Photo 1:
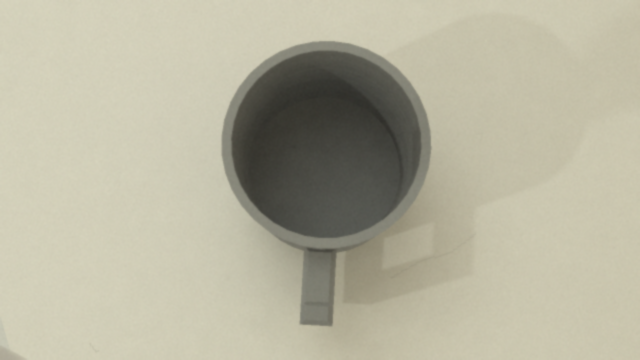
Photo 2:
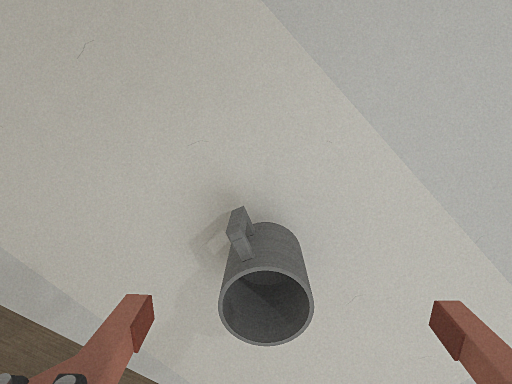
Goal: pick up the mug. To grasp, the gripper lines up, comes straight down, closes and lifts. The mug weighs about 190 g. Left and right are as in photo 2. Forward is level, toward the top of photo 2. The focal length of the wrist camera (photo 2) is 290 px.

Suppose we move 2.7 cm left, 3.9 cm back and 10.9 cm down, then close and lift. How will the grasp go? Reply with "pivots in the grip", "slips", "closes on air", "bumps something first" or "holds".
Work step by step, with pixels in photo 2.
Open fingertips: (176, 249) and (303, 251)
Their height above the table: 7.4 cm
Way in: clear.
Between the pads: nothing. They close 0.4 cm to the side of it.
Answer: closes on air
